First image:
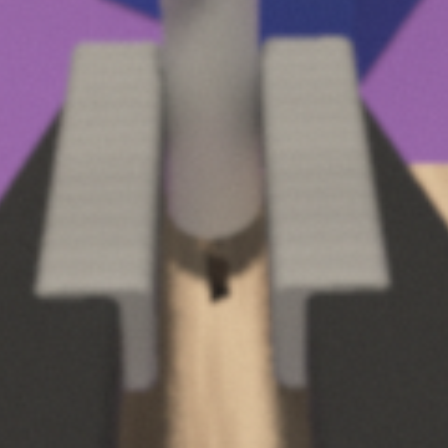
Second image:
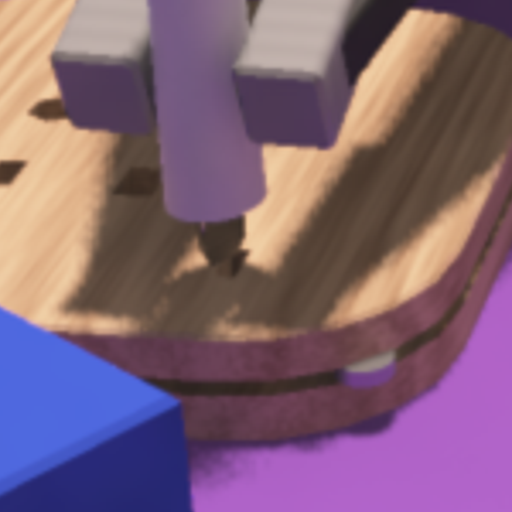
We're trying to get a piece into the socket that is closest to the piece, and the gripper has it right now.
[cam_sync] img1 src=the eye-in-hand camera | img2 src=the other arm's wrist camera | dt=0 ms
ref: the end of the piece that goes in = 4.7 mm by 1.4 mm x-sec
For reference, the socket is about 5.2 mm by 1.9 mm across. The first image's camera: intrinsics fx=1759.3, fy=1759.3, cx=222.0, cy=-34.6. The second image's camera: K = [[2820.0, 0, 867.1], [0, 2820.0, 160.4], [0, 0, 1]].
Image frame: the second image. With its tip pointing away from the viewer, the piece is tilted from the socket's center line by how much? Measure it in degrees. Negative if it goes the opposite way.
1

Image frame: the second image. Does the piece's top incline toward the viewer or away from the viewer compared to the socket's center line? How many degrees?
1° toward
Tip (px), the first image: (216, 241)
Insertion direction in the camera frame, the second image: [-0.02, 0.89, 0.45]
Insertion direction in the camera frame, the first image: [0.01, 0.73, 0.69]

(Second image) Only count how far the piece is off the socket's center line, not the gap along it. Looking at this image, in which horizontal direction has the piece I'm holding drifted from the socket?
To the left.

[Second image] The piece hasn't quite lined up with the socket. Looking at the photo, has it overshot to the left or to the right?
It has overshot to the left.
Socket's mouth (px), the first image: (218, 278)
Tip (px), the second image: (222, 257)
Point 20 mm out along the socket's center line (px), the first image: (216, 122)
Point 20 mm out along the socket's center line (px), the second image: (211, 48)
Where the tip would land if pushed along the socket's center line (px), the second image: (224, 277)
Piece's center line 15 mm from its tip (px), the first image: (212, 122)
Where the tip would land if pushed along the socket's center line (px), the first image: (216, 254)
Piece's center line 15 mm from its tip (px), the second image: (206, 97)
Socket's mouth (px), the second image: (232, 262)

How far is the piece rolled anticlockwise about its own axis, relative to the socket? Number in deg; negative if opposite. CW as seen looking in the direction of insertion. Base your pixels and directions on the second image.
-28

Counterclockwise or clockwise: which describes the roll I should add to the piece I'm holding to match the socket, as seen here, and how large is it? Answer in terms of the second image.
Counterclockwise, 28°.

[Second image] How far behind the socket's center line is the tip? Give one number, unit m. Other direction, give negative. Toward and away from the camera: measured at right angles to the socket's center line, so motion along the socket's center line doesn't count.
-0.0024

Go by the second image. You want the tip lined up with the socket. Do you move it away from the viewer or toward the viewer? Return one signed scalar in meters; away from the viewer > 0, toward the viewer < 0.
0.0024
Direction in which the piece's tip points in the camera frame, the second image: [-0.02, 0.88, 0.47]

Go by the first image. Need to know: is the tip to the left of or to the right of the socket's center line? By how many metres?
0.0001 m left
